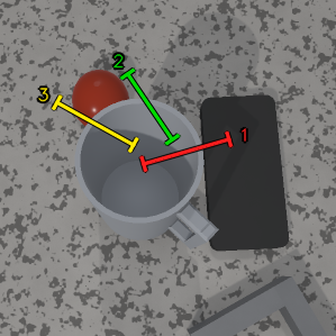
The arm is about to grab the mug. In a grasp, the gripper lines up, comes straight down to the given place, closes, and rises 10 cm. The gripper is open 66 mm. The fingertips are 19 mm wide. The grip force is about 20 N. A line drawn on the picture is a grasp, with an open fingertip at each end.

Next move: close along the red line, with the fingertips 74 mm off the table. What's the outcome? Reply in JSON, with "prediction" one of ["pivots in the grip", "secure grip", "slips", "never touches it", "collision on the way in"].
{"prediction": "secure grip"}
